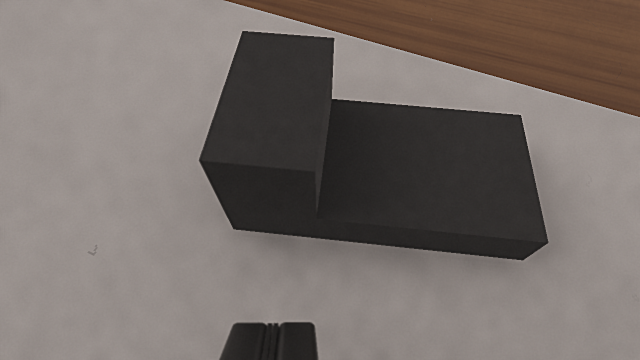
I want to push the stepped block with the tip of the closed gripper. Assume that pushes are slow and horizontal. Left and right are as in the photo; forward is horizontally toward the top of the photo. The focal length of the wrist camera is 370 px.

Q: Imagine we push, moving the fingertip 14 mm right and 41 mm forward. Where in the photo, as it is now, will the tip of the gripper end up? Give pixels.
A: [332, 182]

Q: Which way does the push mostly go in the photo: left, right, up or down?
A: up

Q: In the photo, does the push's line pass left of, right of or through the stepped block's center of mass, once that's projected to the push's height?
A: Through it

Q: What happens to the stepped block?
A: It slides along with almost no turn.
